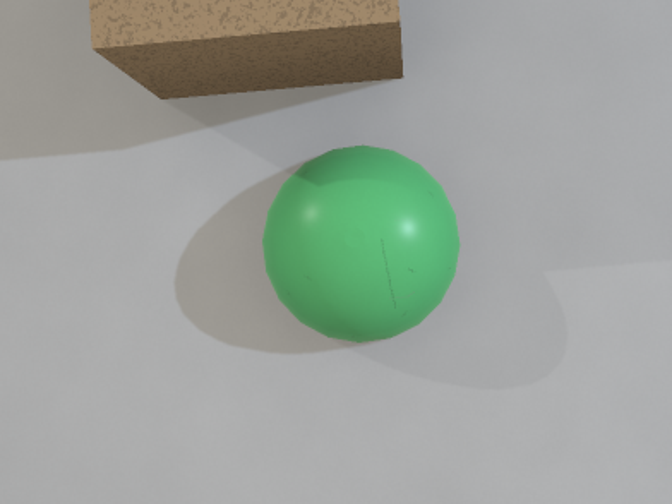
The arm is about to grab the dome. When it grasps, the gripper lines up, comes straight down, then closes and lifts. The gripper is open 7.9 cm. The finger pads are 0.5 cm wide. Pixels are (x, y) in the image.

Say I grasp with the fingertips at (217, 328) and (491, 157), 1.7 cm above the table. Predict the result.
It slips out of the fingers as they lift.
